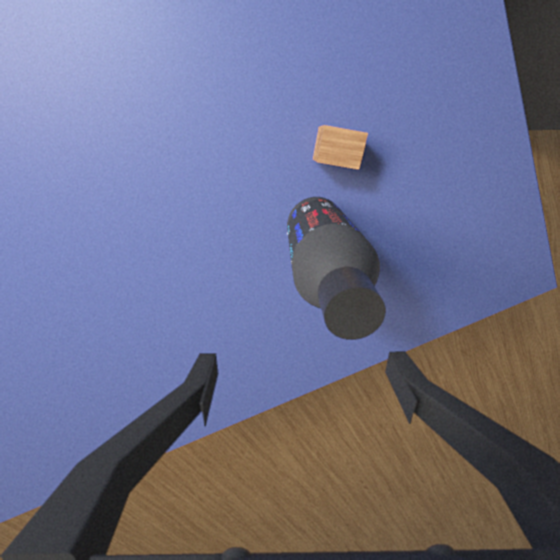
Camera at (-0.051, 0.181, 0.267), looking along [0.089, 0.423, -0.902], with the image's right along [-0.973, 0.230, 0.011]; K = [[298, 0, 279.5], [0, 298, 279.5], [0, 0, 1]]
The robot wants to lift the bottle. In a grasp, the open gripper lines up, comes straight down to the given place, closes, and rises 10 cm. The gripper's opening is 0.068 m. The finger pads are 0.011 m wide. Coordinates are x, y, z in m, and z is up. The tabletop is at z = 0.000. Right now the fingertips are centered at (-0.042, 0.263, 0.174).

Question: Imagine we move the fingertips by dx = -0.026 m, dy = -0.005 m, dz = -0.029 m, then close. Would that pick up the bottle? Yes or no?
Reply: Yes

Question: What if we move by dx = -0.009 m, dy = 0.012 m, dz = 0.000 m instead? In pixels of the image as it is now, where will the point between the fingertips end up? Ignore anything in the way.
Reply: (330, 380)

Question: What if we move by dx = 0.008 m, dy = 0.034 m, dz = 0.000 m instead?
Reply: (299, 423)

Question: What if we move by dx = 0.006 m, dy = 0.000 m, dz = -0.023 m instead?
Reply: (286, 332)

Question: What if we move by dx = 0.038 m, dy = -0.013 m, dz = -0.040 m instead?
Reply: (219, 304)

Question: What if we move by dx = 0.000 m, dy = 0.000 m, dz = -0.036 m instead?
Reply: (296, 314)

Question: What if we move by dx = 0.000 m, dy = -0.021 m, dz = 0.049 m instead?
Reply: (301, 439)

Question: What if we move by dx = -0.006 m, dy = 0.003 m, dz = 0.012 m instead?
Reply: (323, 388)

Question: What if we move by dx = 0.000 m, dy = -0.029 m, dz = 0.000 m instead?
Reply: (286, 301)
